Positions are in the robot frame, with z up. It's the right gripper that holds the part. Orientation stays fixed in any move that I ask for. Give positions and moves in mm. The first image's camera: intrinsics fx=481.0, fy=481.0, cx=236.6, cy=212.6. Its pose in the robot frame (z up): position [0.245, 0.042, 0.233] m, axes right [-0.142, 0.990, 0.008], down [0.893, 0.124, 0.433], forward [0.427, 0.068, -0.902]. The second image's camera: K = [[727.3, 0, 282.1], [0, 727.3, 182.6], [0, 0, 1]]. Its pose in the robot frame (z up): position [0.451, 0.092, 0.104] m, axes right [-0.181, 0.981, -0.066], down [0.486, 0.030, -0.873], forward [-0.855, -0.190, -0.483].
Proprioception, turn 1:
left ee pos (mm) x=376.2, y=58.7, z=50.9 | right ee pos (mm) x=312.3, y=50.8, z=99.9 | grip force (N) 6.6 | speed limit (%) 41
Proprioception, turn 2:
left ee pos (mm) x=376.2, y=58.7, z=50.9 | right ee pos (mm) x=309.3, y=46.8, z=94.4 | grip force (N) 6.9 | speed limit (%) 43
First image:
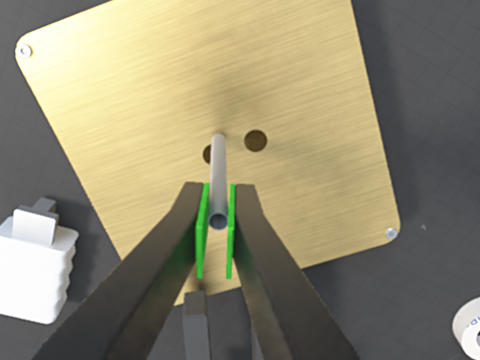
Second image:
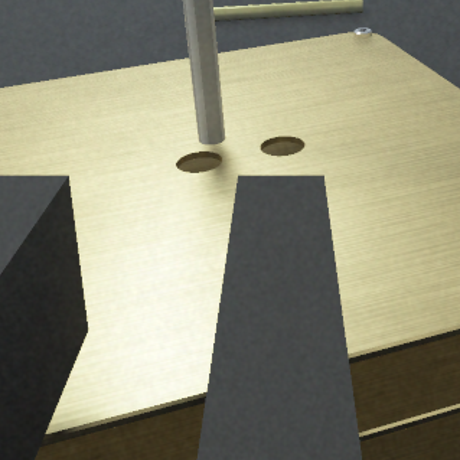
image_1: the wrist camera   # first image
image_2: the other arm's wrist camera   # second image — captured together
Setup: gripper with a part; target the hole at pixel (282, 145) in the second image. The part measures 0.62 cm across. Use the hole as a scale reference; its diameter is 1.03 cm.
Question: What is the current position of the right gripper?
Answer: x=309.3, y=46.8, z=94.4
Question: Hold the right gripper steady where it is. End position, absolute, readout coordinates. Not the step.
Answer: x=309.3, y=46.8, z=94.4
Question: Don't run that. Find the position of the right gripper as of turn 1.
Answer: x=312.3, y=50.8, z=99.9
